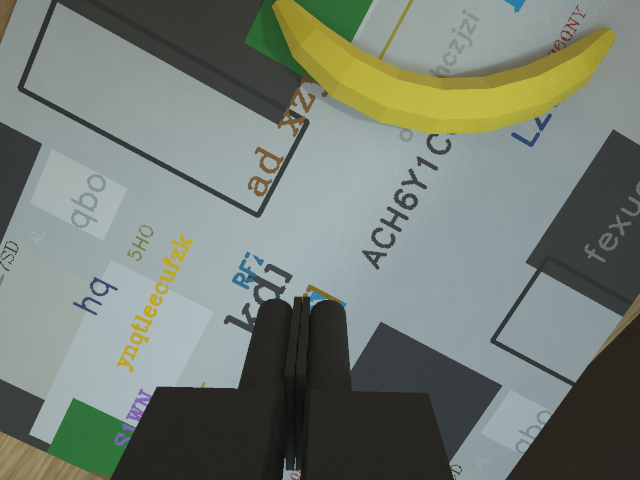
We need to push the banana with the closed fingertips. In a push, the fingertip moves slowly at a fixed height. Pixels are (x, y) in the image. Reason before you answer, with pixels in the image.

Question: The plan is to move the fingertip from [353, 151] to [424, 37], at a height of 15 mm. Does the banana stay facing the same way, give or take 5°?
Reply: Center of mass: [438, 84]
Looking along the push, its line passes 22 mm left of the center of mass.
Pushing on the left turns it clockwise.
Answer: No.
